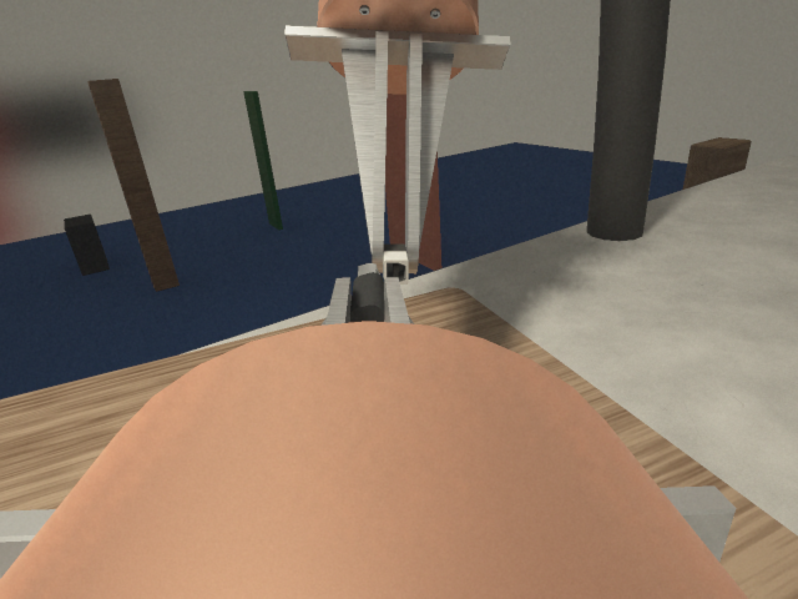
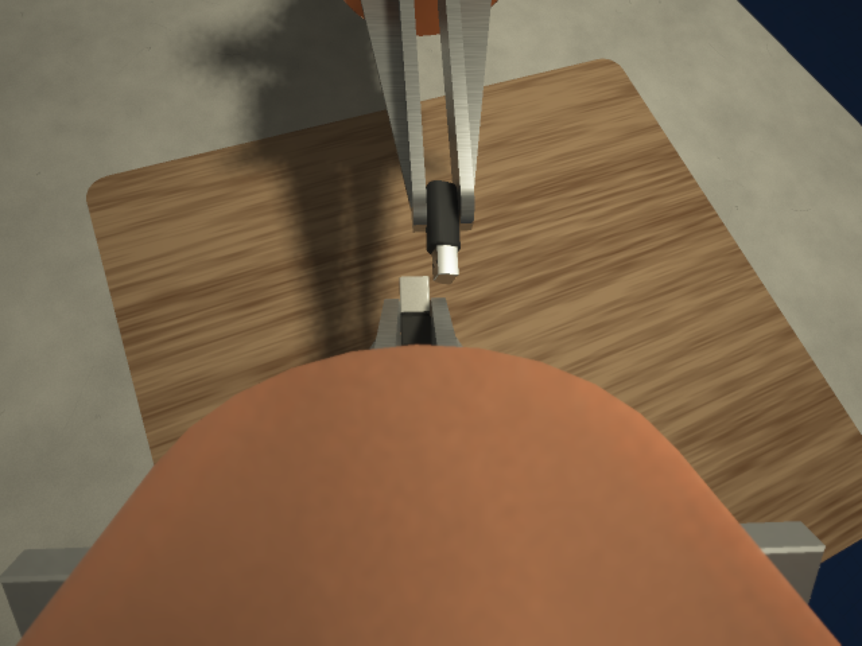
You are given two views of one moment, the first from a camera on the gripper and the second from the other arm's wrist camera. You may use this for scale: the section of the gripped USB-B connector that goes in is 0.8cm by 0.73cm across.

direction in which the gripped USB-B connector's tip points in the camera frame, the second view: [0.03, 0.92, -0.39]
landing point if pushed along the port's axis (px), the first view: x=369, y=271
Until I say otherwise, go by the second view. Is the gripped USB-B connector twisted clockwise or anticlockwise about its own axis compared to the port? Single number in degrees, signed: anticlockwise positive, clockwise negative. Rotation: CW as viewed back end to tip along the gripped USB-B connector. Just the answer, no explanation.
18
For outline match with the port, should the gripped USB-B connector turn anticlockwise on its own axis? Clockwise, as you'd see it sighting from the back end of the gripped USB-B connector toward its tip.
no
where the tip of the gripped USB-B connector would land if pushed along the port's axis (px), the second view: x=445, y=280
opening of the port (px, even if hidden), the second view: x=413, y=282
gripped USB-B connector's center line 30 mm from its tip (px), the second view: x=441, y=209
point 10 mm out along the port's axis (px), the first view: x=397, y=280
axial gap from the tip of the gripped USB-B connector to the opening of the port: 0.6 mm
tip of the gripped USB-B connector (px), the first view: x=369, y=271
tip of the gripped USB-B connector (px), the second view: x=445, y=279
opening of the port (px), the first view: x=396, y=272
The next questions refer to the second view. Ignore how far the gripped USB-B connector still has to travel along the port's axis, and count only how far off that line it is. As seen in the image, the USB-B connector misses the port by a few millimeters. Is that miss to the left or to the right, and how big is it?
To the right, 11.4 mm
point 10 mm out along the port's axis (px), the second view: x=412, y=257
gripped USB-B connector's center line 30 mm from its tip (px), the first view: x=367, y=305
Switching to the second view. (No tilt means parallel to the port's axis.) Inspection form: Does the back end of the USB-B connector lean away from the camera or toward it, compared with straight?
The back end leans 5° away from the camera.
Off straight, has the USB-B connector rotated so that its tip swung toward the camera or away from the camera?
Toward the camera
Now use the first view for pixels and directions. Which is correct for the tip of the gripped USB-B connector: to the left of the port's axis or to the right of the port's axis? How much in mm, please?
left, 11.3 mm
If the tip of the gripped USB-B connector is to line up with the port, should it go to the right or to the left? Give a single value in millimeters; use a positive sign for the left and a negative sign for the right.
-11.3
